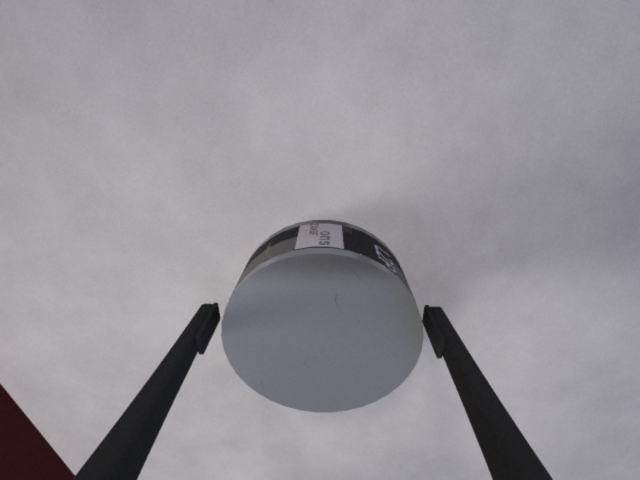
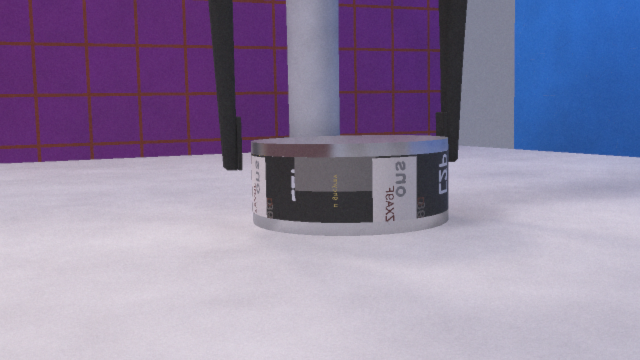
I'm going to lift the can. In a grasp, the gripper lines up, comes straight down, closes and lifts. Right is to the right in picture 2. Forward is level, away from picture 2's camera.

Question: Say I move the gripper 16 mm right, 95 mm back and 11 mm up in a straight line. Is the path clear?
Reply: Yes
